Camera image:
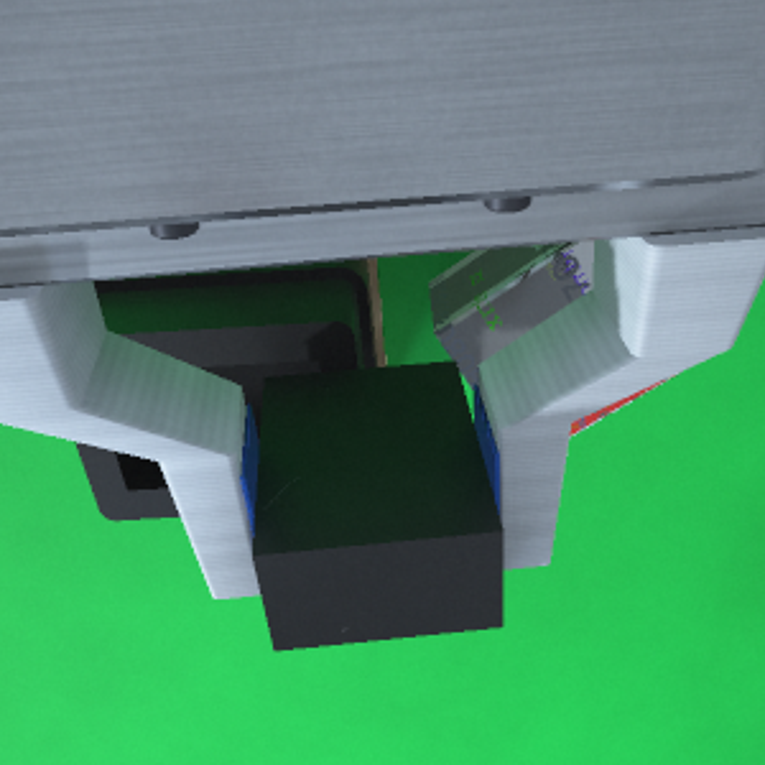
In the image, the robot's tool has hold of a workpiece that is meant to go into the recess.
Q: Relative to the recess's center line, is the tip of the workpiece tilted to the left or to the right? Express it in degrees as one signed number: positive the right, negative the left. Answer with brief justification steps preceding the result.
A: Tip at [365, 413]
30 mm back along its center line: [376, 512]
If it were straight, that would be at [363, 513]
The difference has a component of 11.8 px to the right
At about 6.99 px/mm, that's 11.8 / 6.99 = 1.7 mm
Its tail end leans asin(1.7 / 30) = 3° that way, so its tip points to the left
So: -3
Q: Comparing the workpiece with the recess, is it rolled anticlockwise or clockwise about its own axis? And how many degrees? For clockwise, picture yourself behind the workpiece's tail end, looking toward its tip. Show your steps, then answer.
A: Across its tip, its midline runs from [272, 421] to [458, 405]
Matched to the recess, that would run from [272, 421] to [458, 405]
So it's rolled about 0°
So: 0°
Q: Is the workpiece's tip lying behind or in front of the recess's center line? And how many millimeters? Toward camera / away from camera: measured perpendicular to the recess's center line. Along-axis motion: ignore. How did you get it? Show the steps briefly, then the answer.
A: Tip at [365, 413], recess at [218, 428]
Gap along the axis ≈ 2.8 mm
Pushed straight in, it lands at [366, 405]
Its miss has a component of 50.7 px toward the viewer
Scale that way ≈ 5.36 px/mm
Offset = 50.7 / 5.36 = 9.5 mm
So: 9.5 mm in front
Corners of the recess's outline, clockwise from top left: [89, 373], [319, 360], [336, 477], [127, 490]
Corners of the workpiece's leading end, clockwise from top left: [264, 377], [456, 360], [459, 447], [280, 463]
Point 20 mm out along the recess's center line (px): [202, 491]
